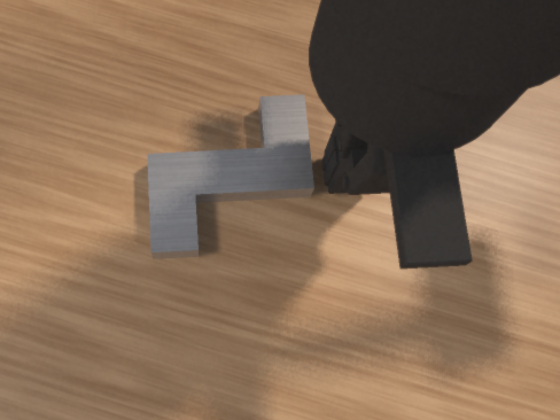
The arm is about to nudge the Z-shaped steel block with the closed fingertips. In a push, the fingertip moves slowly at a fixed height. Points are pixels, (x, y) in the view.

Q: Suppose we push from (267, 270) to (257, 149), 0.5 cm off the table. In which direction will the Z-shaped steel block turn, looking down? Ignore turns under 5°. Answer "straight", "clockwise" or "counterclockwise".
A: counterclockwise
